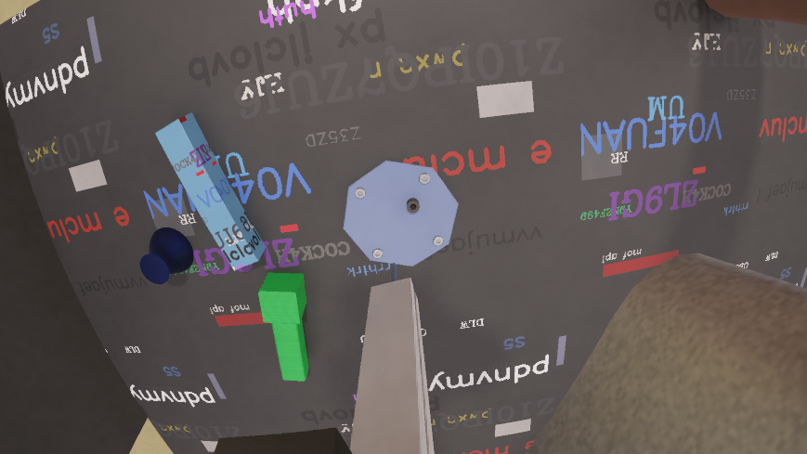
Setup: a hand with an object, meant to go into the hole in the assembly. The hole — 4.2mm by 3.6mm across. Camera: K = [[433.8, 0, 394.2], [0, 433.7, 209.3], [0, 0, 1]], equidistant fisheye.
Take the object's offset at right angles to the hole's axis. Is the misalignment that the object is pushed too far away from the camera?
Yes
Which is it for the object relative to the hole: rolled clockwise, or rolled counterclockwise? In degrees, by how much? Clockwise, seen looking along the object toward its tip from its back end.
Unclear from this view: somewhere between 36 degrees clockwise and 8 degrees counterclockwise. A closer look or another angle would help.
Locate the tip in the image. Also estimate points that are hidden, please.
[393, 265]
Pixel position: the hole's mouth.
[413, 207]
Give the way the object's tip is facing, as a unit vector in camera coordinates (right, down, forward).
[0.00, -0.39, 0.92]
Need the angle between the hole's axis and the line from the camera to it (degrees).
23
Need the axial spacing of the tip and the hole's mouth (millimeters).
55.1
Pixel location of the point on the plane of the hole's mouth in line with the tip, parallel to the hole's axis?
[393, 219]
